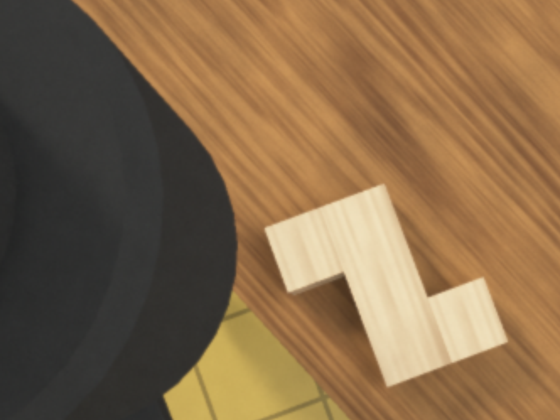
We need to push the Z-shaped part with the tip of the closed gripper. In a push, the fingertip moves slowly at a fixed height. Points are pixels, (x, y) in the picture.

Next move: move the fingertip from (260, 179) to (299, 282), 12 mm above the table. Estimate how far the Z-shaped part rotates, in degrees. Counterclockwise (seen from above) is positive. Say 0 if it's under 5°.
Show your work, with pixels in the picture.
In the picture, it goes mostly down.
The center of mass is at (385, 286).
The push's line passes left of the center of mass.
Pushing down, left of the center of mass, turns it counterclockwise.
Answer: 22
